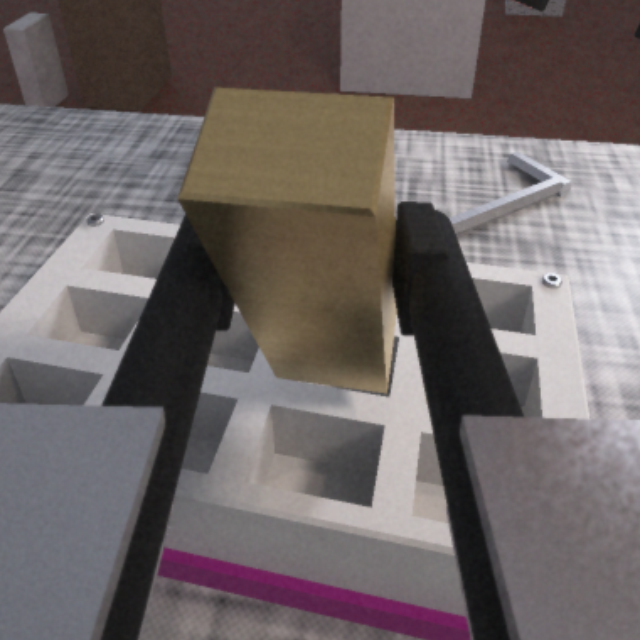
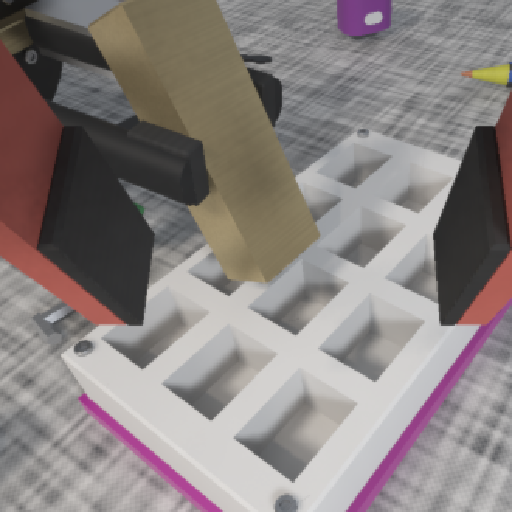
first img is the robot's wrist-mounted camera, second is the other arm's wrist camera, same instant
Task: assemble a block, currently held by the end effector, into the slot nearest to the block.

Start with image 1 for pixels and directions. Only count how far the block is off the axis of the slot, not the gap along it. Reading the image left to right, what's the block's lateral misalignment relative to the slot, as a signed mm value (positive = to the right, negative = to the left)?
-1.2 mm
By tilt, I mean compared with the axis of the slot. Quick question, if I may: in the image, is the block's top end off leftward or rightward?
It is off 5° leftward.
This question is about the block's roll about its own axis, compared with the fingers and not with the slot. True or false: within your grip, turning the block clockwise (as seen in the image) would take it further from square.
True
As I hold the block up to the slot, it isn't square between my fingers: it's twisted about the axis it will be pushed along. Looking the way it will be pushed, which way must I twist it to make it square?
Counterclockwise
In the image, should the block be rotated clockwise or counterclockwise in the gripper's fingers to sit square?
counterclockwise
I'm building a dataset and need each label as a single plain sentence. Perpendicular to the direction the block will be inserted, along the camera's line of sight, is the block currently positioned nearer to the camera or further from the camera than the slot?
It is positioned nearer to the camera.
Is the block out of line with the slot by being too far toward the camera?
Yes
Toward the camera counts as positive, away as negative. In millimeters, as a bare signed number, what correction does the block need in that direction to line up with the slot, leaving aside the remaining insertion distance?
-7.9
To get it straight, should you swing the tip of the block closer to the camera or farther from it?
closer
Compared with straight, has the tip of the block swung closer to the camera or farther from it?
farther
